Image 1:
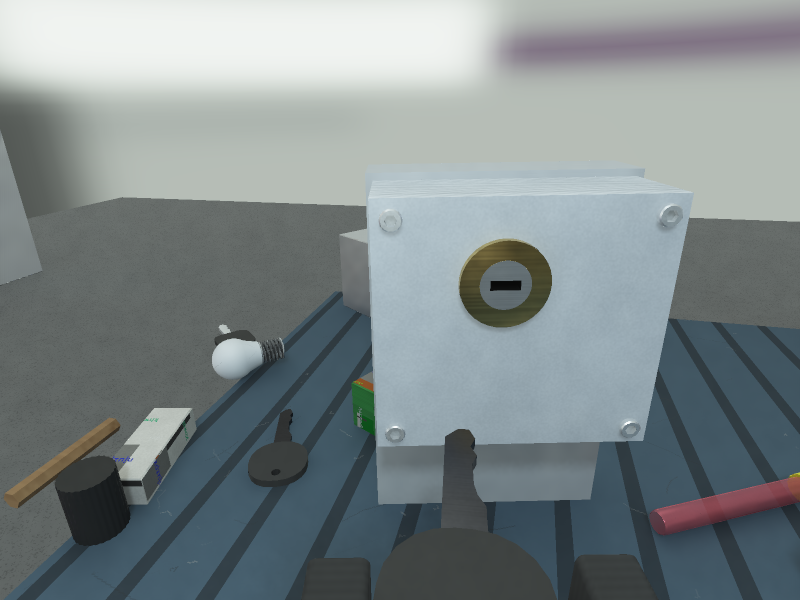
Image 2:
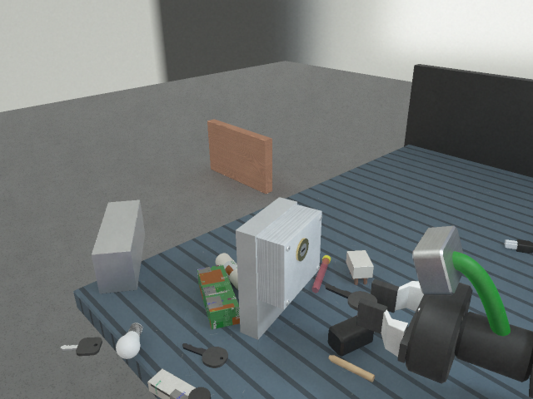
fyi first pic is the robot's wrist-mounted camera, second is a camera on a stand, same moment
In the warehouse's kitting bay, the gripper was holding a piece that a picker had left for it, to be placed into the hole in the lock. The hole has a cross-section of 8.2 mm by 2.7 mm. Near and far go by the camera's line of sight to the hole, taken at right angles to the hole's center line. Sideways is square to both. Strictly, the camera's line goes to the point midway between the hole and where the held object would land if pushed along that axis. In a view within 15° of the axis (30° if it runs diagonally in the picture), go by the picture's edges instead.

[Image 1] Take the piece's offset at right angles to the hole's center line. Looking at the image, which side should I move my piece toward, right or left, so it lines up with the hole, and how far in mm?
Right, 22.0 mm

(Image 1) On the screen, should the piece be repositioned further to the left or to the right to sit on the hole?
It should be repositioned further to the right.
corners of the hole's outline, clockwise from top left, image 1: (490, 281), (521, 280), (520, 290), (490, 290)

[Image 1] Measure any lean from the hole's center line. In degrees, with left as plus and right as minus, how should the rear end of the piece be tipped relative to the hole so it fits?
-7°
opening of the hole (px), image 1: (505, 285)
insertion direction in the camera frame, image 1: [-0.01, -0.37, 0.93]
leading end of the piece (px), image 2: (325, 285)
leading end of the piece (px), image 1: (463, 433)
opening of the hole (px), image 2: (303, 249)
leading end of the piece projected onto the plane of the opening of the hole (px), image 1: (447, 361)
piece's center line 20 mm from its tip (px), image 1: (463, 501)
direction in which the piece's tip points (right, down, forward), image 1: [0.11, -0.37, 0.92]
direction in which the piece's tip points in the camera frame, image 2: [-0.78, -0.27, 0.57]
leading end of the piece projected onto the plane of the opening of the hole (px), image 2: (296, 275)

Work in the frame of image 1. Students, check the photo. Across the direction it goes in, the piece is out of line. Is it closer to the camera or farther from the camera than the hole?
Farther
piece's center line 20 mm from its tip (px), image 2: (343, 292)
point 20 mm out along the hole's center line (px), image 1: (524, 315)
